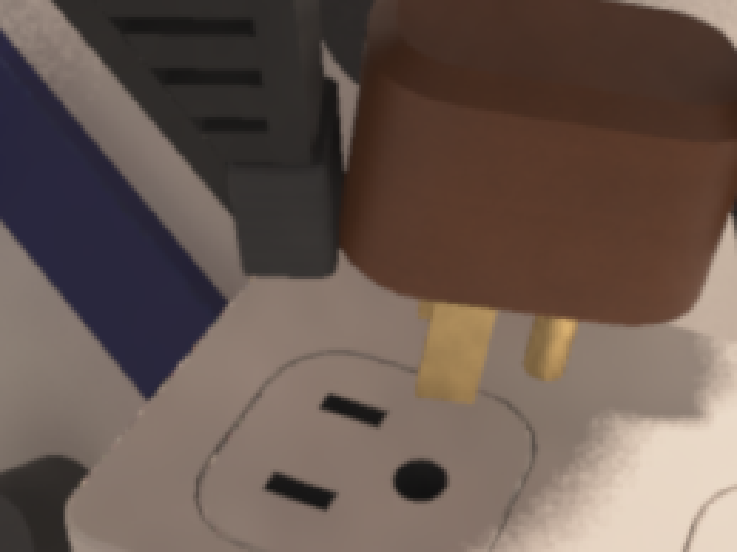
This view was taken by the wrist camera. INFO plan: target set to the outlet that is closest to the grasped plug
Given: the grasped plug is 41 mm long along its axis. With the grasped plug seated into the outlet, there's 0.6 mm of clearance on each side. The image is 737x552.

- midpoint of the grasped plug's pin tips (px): [490, 363]
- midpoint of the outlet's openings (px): [370, 463]
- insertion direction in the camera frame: [-0.06, 0.78, 0.62]
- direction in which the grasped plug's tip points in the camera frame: [-0.20, 0.79, 0.58]
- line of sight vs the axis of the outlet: 41°
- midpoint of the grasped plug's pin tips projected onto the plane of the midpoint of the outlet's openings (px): [487, 407]
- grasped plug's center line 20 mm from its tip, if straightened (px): [499, 221]
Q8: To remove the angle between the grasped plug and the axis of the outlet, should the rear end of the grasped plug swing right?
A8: no
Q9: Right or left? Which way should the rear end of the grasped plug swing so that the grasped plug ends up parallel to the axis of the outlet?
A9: left
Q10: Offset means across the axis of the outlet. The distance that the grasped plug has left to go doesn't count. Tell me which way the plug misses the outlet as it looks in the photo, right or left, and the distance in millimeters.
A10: Right, 13 millimeters
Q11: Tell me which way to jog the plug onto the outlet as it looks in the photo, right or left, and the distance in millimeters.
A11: Left, 13 millimeters
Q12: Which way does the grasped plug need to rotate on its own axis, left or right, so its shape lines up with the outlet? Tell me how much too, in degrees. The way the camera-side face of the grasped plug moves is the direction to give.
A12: 22° left
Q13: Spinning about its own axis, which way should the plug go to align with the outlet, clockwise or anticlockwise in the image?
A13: It should go clockwise.
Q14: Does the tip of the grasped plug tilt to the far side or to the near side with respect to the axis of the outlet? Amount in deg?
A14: 2° to the near side
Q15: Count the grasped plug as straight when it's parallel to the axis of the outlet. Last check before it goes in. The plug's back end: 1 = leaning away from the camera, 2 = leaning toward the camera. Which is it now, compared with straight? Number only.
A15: 1
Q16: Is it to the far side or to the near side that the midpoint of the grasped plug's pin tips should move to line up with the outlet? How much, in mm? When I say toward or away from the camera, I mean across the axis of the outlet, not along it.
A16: 9 mm to the near side
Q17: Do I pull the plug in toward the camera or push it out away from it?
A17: Pull it in toward the camera, 9 mm.
